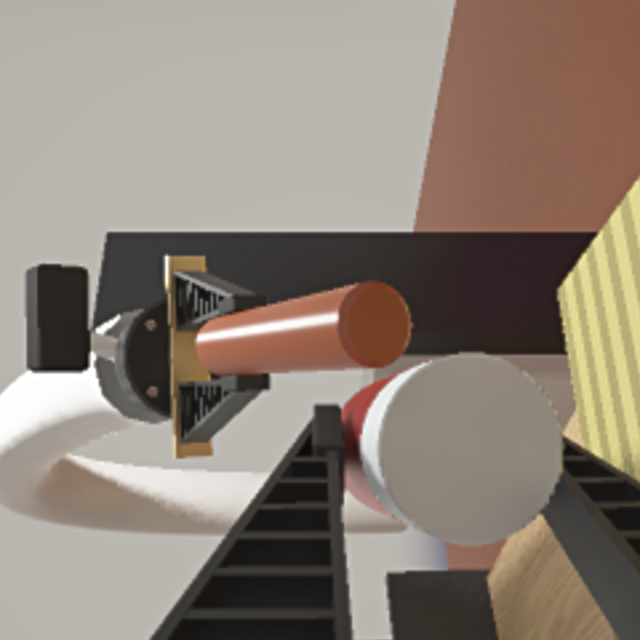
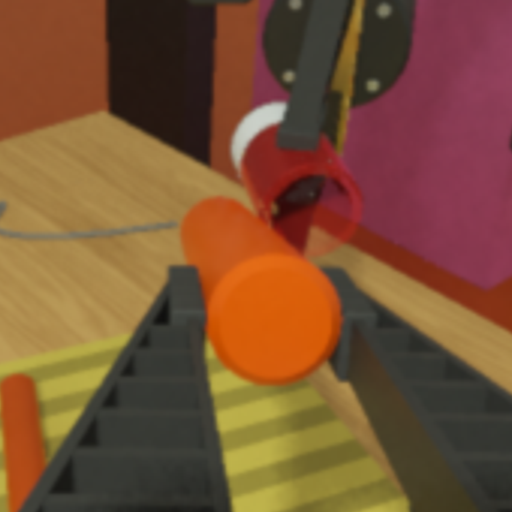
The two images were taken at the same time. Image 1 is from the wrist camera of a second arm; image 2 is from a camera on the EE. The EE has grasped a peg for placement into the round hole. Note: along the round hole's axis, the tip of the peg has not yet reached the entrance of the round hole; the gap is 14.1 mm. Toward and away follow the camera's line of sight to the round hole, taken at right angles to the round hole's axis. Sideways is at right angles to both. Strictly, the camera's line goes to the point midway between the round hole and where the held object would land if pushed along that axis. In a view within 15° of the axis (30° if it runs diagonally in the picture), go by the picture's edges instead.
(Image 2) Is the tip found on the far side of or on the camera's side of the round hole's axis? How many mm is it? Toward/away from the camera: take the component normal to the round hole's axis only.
13.3 mm to the camera's side
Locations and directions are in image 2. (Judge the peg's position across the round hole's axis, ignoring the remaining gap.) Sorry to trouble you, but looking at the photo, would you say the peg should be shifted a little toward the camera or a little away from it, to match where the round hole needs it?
away
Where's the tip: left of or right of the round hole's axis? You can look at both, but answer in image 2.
left
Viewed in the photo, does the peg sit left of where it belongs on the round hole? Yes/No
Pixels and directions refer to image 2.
Yes
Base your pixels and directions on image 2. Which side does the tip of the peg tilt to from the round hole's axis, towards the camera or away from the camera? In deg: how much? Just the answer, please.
20° away
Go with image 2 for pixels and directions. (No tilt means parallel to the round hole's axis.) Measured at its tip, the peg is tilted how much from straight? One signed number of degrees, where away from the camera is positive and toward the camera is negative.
+20°
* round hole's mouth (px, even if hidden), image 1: (398, 445)
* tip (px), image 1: (379, 324)
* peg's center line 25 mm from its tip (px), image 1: (333, 330)
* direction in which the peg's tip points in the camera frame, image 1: [0.46, 0.01, -0.89]
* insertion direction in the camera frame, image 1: [0.13, -0.05, -0.99]
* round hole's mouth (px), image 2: (311, 212)
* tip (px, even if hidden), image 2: (218, 234)
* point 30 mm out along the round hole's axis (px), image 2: (336, 259)
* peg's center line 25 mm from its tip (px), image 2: (225, 246)
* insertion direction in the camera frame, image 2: [-0.07, -0.49, 0.87]
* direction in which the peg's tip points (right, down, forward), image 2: [-0.01, -0.17, 0.99]
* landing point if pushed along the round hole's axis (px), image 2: (211, 213)
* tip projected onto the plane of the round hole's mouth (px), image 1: (391, 315)
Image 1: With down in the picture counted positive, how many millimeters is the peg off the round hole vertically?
-31.1 mm
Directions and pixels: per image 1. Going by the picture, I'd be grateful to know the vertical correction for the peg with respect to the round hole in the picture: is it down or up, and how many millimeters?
Down, 31.1 mm
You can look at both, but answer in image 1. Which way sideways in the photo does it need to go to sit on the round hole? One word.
right
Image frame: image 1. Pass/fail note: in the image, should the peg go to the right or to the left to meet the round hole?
To the right
